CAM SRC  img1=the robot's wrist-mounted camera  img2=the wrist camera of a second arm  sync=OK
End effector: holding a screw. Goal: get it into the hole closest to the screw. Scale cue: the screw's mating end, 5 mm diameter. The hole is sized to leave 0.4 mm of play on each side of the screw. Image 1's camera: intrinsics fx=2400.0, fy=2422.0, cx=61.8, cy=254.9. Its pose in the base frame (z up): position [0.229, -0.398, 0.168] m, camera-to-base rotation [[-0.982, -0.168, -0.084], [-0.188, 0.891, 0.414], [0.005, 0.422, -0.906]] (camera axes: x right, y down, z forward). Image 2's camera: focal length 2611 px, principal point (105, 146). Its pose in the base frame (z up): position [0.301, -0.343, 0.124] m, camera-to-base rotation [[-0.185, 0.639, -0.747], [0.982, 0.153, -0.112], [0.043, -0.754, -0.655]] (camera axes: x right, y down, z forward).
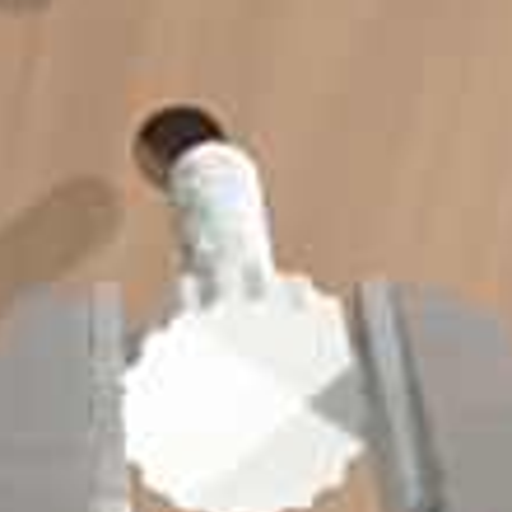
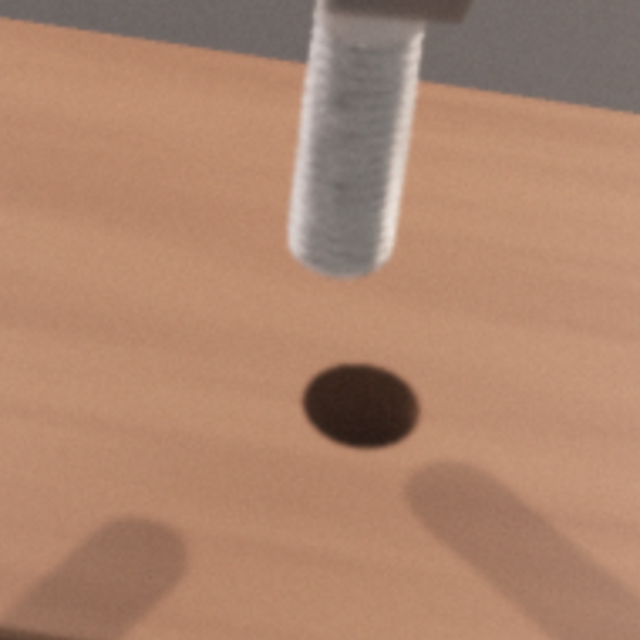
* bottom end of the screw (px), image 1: (213, 181)
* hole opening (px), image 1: (180, 149)
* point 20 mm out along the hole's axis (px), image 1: (198, 291)
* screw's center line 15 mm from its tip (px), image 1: (228, 293)
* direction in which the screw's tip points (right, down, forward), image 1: [0.00, -0.42, 0.91]
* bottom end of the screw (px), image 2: (339, 245)
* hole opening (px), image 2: (361, 405)
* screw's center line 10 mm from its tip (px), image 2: (360, 84)
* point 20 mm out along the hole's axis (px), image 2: (409, 94)
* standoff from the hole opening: 9.4 mm
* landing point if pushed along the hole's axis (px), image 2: (320, 383)
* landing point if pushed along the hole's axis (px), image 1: (203, 120)
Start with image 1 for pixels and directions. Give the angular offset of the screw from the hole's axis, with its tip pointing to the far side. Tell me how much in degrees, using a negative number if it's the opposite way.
0
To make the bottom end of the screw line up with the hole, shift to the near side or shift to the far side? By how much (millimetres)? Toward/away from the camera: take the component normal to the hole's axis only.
1.7 mm to the far side
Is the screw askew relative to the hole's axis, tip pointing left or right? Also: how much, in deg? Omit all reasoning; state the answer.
0 degrees
